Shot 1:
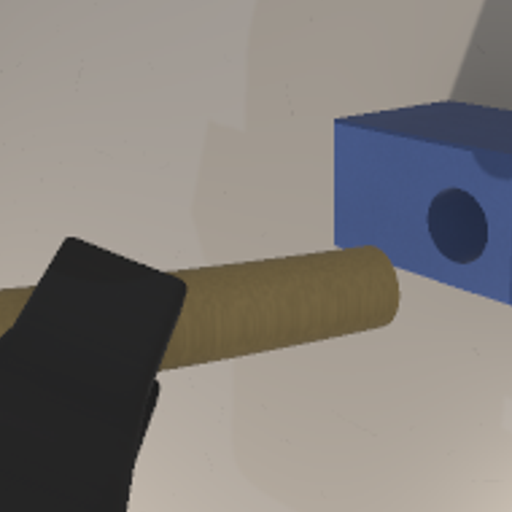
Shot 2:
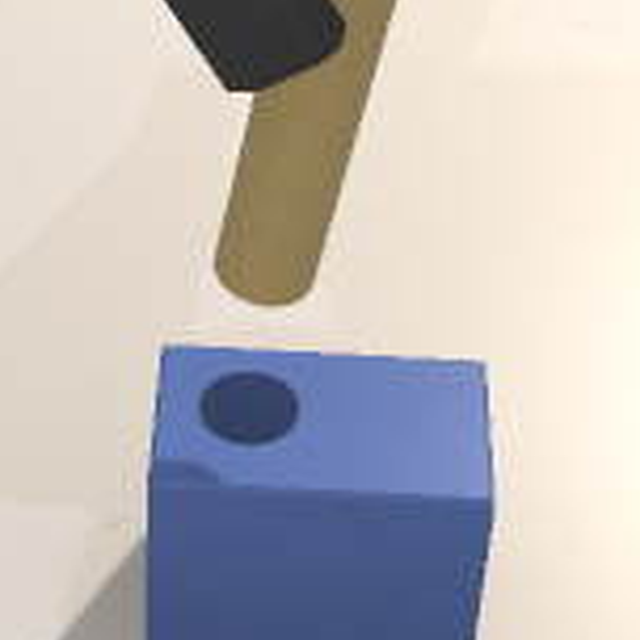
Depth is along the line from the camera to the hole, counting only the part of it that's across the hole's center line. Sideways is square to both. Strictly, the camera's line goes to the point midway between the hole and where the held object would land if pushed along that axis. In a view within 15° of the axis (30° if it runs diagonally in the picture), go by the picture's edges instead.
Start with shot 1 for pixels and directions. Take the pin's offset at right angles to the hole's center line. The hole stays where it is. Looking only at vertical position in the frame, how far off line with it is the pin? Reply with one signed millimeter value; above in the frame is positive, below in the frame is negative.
-5 mm

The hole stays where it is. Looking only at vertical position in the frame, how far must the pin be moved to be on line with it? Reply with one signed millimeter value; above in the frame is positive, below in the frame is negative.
+5 mm

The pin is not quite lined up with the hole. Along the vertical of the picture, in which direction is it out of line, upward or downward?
Downward

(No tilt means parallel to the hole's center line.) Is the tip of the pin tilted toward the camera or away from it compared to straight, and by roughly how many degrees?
Toward the camera, 5°

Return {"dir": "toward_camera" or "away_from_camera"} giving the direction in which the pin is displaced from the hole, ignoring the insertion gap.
{"dir": "away_from_camera"}

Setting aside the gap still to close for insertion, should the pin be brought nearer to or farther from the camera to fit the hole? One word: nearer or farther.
nearer

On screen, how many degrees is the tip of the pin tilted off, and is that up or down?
8°, down
